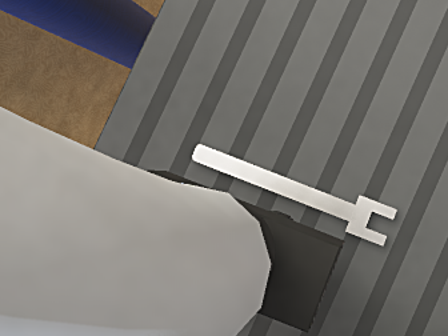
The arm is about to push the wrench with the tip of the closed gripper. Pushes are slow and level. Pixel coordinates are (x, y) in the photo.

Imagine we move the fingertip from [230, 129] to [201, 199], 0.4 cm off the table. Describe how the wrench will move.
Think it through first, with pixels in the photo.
In the photo, it goes mostly down.
The center of mass is at [301, 192].
The push's line passes left of the center of mass.
Pushing down, left of the center of mass, turns it counterclockwise.
Answer: It slides, and turns counterclockwise by about 25° (seen from above).
